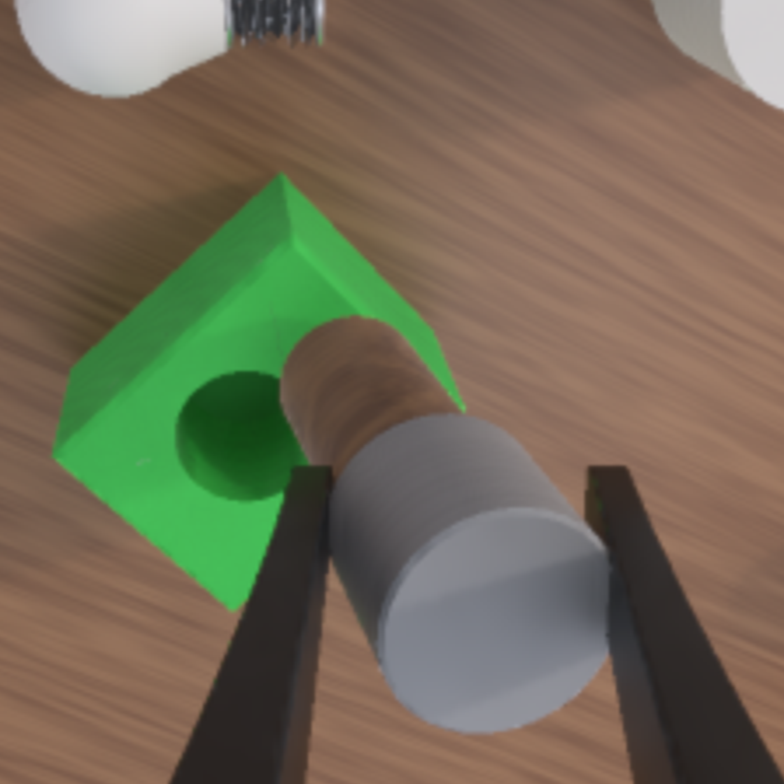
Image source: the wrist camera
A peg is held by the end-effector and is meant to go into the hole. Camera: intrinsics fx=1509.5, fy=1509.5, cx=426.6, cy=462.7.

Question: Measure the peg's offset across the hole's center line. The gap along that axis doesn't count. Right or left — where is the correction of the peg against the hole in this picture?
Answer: Left
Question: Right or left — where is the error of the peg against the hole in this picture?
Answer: Right
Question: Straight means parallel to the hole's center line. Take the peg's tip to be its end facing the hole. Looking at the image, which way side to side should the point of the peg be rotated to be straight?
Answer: Right
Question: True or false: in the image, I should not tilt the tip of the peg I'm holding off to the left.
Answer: True
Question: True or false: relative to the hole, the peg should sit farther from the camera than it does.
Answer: True
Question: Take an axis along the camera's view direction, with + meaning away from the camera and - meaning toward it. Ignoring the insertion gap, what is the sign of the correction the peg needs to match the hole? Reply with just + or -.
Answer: +
